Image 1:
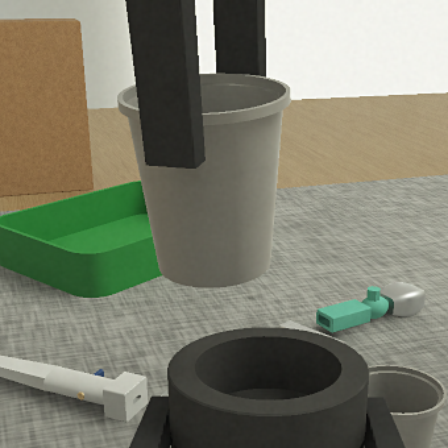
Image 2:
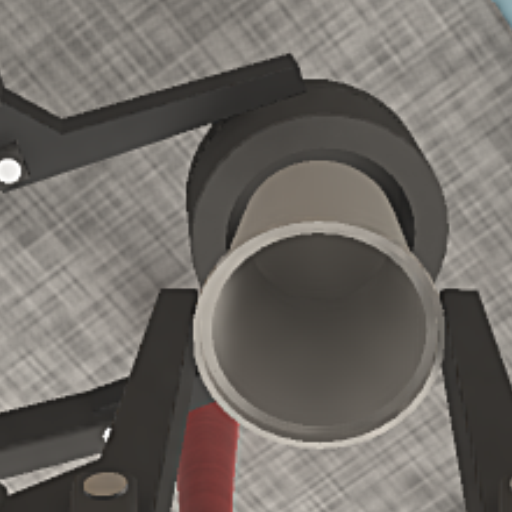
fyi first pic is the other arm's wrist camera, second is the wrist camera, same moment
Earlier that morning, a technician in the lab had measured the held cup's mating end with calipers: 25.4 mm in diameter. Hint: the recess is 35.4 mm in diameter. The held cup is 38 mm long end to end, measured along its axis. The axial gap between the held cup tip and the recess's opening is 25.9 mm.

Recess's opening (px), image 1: [268, 365]
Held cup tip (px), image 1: [215, 262]
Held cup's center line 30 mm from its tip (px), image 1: [206, 132]
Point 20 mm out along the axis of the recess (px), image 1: [269, 287]
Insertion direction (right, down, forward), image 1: [-0.01, 0.92, 0.39]
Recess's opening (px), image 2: [321, 238]
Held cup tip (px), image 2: [319, 233]
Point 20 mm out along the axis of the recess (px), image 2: [335, 282]
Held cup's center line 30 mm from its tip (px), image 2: [319, 312]
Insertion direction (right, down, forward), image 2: [-0.13, -0.35, 0.93]
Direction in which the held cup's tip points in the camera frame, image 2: [0.00, -0.36, 0.93]
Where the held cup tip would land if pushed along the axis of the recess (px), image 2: [301, 179]
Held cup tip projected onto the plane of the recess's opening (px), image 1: [216, 365]
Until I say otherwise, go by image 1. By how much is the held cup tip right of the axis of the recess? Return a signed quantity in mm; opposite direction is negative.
-12.4
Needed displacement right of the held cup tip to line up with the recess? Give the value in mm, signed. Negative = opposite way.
12.4
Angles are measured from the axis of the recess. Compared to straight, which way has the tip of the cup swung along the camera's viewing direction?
Away from the camera
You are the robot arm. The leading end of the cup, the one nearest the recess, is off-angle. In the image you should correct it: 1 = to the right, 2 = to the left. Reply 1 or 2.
2
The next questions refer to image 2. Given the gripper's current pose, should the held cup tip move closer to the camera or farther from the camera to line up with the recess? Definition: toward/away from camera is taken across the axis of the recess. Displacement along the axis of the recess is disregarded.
Farther
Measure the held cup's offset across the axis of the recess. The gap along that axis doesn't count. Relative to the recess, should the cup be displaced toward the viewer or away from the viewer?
Away from the viewer
